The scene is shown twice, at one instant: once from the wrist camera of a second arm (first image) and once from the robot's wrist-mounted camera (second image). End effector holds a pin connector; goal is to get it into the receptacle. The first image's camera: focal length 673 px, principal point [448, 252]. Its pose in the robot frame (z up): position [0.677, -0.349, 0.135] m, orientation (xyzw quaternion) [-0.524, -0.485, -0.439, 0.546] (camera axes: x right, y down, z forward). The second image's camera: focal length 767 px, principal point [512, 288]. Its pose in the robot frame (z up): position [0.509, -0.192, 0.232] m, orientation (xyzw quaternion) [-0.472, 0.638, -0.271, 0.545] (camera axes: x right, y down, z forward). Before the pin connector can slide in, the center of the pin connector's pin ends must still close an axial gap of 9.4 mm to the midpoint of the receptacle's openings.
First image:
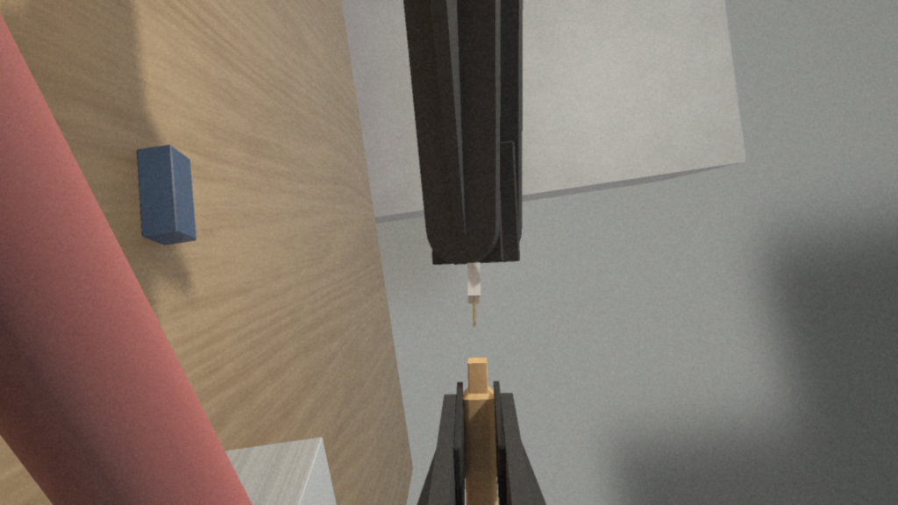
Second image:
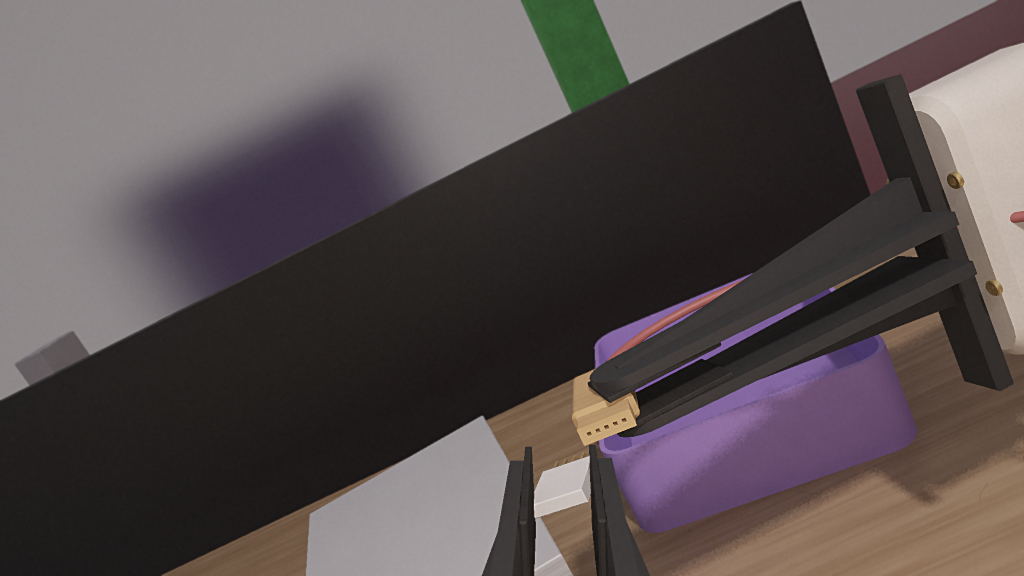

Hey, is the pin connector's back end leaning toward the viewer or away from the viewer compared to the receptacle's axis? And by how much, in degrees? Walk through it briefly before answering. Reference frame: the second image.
Tip at [575, 456]
20 mm back along its center line: [561, 495]
If it were straight, that would be at [574, 492]
The difference has a component of 3.3 px away from the viewer
At about 3.97 px/mm, that's 3.3 / 3.97 = 0.8 mm
Its back end leans asin(0.8 / 20) = 2° that way, so its tip points toward the viewer
So: Away, 2°
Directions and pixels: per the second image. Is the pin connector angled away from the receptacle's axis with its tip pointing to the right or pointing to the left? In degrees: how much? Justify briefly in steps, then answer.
Tip at [575, 456]
20 mm back along its center line: [561, 495]
If it were straight, that would be at [574, 492]
The difference has a component of 13.3 px to the left
At about 4.3 px/mm, that's 13.3 / 4.3 = 3.1 mm
Its back end leans asin(3.1 / 20) = 9° that way, so its tip points to the right
So: Right, 9°
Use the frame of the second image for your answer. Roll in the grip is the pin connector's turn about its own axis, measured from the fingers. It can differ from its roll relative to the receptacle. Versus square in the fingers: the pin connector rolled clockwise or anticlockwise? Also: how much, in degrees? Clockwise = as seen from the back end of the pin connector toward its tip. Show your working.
Across its tip, its midline runs from [556, 462] to [594, 450]
Square in the fingers, that would run from [554, 455] to [596, 457]
So it's rolled about 23° anticlockwise
So: Anticlockwise, 23°
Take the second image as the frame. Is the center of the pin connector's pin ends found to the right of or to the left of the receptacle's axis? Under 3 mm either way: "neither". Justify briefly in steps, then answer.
Tip at [575, 456], receptacle at [606, 427]
Gap along the axis ≈ 9.4 mm
Pushed straight in, it lands at [575, 442]
Its miss has a component of 31.7 px to the left
Scale that way ≈ 3.73 px/mm
Offset = 31.7 / 3.73 = 8.5 mm
So: Left
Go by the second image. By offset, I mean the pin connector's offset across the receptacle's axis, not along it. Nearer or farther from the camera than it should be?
farther
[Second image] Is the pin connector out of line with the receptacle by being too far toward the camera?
No
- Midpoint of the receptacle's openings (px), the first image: [477, 360]
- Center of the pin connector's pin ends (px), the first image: [474, 324]
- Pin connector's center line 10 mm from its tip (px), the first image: [473, 289]
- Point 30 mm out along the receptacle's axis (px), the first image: [473, 250]
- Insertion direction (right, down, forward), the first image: [0.03, 1.00, -0.07]
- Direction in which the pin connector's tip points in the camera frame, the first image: [0.00, 0.97, -0.23]
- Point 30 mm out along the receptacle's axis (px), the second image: [610, 477]
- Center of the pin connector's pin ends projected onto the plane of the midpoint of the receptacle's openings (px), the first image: [475, 357]
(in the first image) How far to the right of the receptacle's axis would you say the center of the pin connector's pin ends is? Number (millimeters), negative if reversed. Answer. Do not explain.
-0.5
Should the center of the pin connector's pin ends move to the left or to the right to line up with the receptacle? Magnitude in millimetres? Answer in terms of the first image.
Right, 0.5 mm
